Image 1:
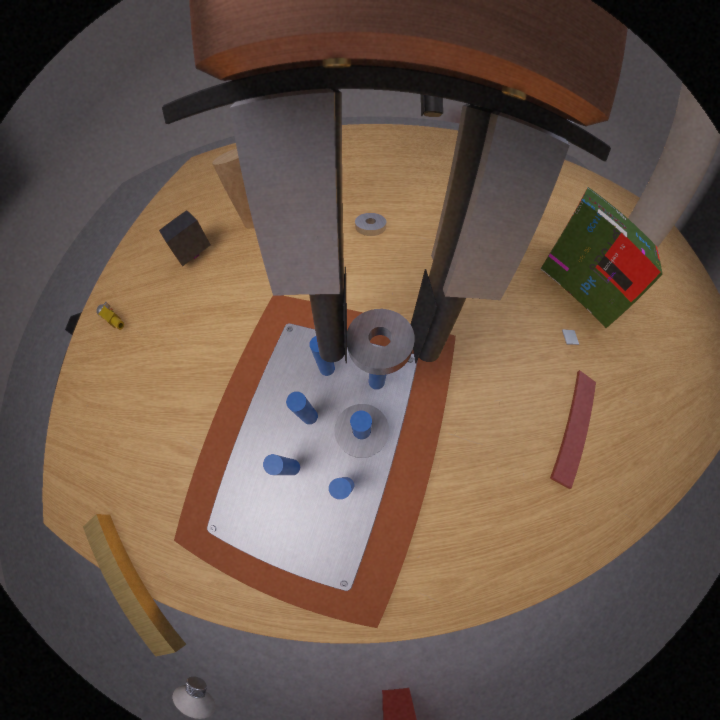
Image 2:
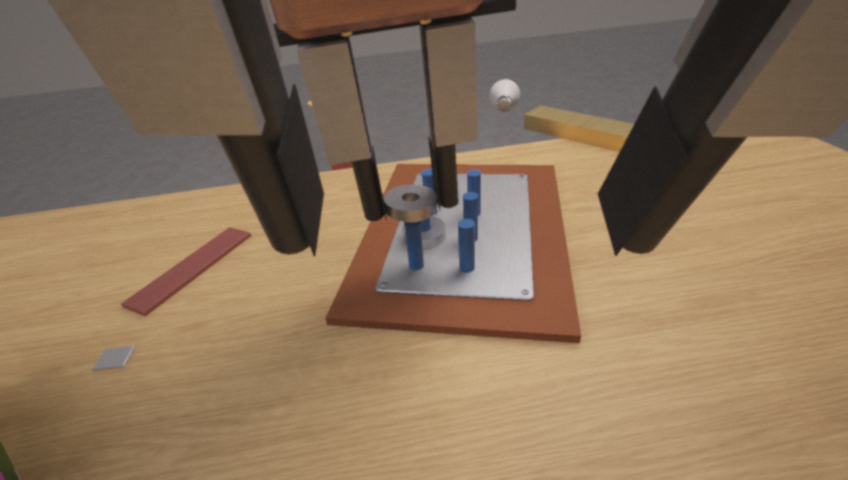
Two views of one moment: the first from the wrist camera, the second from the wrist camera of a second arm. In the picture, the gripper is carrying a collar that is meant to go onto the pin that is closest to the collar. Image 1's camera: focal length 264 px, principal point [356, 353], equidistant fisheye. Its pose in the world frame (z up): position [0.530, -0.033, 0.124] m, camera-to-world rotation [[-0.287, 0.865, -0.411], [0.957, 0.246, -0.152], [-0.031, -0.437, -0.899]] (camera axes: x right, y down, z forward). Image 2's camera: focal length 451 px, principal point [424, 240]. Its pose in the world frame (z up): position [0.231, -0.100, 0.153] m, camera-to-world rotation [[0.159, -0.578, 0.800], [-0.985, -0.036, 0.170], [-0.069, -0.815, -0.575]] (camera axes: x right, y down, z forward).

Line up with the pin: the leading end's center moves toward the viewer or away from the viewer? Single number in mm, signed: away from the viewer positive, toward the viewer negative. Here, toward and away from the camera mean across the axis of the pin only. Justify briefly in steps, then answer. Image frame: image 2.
Image 2: leading end at [411, 208], pin at [412, 221]
Image 1: leading end at [380, 344], pin at [379, 359]
Let g be the gap along the axis, d the offset away from image 2's camera, and s the offset to the right in image 2
s ≈ 0.1 mm
In image 2 it looks 8.4 mm out along the axis: 0.84 g + 0.54 d = 8.4
In image 1 it looks 7.2 mm out along the axis: 0.42 g - 0.9 d - 0.07 s = 7.2
Solving: g = 11.7 mm, d = -2.6 mm
Final answer: 2.6

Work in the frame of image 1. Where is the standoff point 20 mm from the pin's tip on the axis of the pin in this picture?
[381, 341]

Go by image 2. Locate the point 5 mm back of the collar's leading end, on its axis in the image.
[410, 201]

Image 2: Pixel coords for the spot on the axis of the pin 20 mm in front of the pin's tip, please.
[409, 194]

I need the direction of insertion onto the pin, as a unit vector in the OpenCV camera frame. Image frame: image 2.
[0.07, 0.81, 0.58]

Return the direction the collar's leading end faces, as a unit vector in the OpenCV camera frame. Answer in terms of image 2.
[0.02, 0.82, 0.57]

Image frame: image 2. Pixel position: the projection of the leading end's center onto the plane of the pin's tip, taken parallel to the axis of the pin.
[412, 223]

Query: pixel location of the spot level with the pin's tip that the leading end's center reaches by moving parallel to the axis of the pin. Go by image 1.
[379, 354]
